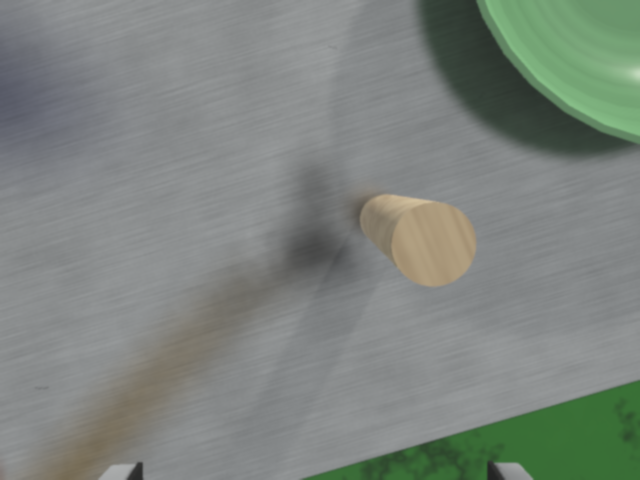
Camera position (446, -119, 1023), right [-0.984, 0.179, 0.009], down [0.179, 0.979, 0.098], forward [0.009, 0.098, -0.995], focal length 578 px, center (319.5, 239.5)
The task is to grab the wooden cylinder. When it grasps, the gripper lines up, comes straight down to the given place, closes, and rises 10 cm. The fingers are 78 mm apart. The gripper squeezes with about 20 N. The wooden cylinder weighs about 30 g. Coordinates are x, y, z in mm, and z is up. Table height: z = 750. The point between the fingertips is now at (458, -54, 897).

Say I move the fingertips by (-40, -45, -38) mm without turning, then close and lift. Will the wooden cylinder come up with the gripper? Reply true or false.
true
